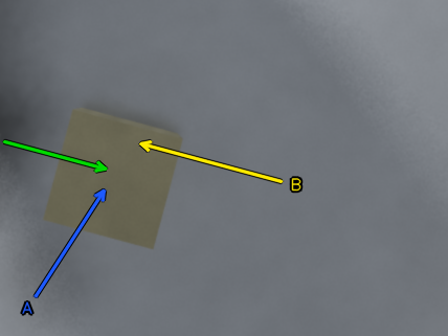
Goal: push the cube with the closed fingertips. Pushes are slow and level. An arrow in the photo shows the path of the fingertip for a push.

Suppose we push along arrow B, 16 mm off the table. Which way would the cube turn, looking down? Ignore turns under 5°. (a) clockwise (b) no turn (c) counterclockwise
c
